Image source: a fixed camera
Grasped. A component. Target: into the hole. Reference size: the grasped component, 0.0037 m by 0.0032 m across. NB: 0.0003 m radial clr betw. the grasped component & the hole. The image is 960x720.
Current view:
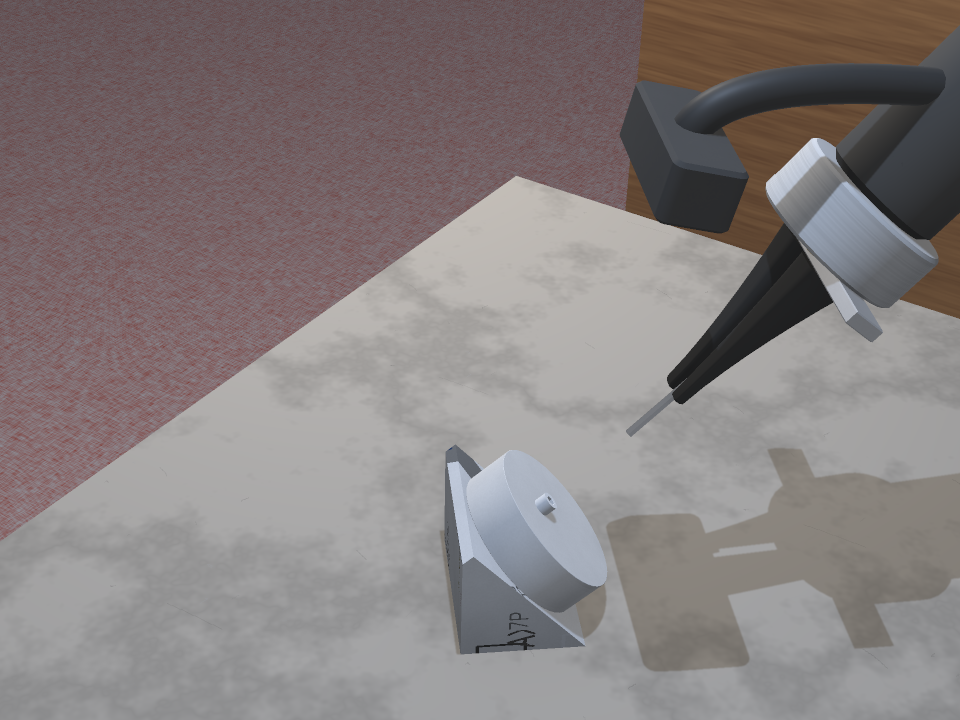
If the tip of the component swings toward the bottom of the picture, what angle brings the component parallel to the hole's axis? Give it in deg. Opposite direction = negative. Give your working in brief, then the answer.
Tip at (628, 433)
20 mm back along its center line: (665, 402)
If it were straight, that would be at (667, 405)
The difference has a component of 4.0 px toward the top of the picture
At about 2.49 px/mm, that's 4.0 / 2.49 = 1.6 mm
Its back end leans asin(1.6 / 20) = 5° that way, so its tip points toward the bottom of the picture
Final answer: -5

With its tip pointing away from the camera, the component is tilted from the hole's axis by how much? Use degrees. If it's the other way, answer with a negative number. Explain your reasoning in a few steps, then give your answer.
If it were straight, the component would be seen about 75° from end-on
It's seen about 82° from end-on
Its back end leans 82 - 75 = 7° further from the camera, so its tip points nearer to the camera
Final answer: -7

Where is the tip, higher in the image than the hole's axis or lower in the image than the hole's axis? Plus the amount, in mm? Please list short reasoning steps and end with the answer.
Tip at (628, 433), hole at (550, 500)
Gap along the axis ≈ 42.0 mm
Pushed straight in, it lands at (548, 491)
Its miss has a component of 8.8 px toward the top of the picture
Scale that way ≈ 2.43 px/mm
Offset = 8.8 / 2.43 = 3.6 mm
Final answer: 3.6 mm higher

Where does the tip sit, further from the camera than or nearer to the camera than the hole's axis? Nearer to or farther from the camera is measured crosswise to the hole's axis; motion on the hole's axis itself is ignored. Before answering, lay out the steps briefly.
Tip at (628, 433), hole at (550, 500)
Gap along the axis ≈ 42.0 mm
Pushed straight in, it lands at (548, 491)
Its miss has a component of 3.7 px further from the camera
Scale that way ≈ 0.76 px/mm
Offset = 3.7 / 0.76 = 4.9 mm
Final answer: further

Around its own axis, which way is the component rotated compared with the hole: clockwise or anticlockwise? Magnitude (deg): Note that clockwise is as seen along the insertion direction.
Hard to tell from this view: probably between 40° clockwise and 11° anticlockwise. A closer look or another angle would help.
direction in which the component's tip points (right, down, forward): [-0.73, 0.65, 0.19]
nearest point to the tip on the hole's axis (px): (631, 442)
